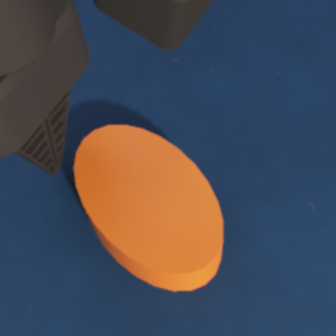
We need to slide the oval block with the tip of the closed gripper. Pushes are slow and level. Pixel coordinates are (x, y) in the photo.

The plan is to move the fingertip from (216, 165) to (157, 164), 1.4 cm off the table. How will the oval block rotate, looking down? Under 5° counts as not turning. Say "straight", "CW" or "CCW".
CCW
